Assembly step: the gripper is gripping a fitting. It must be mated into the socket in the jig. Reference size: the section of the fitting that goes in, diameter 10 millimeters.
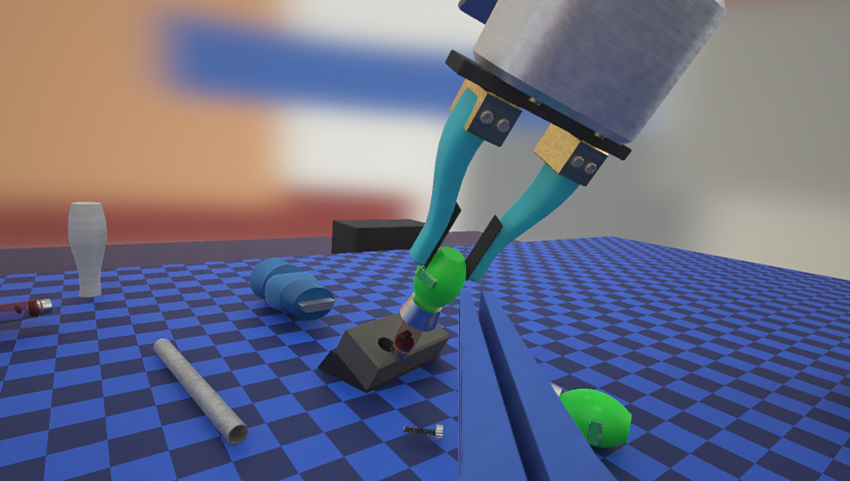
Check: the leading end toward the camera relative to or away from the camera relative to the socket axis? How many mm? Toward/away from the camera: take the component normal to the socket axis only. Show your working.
Leading end at (398, 352), socket at (386, 344)
Gap along the axis ≈ 0.6 mm
Pushed straight in, it lands at (398, 353)
Its miss has a component of 1.5 px toward the camera
Scale that way ≈ 1.14 px/mm
Offset = 1.5 / 1.14 = 1.3 mm
So: 1.3 mm toward

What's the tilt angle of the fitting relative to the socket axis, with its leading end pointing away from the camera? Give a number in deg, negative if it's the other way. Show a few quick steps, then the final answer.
Leading end at (398, 352)
50 mm back along its center line: (435, 285)
If it were straight, that would be at (438, 285)
The difference has a component of 0.8 px toward the camera
At about 0.95 px/mm, that's 0.8 / 0.95 = 0.8 mm
Its tail end leans asin(0.8 / 50) = 1° that way, so its leading end points away from the camera
So: 1

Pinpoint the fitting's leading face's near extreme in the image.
(396, 357)

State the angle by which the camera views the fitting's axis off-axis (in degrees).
50

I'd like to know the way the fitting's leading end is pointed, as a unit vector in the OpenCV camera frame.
[-0.40, 0.80, 0.44]
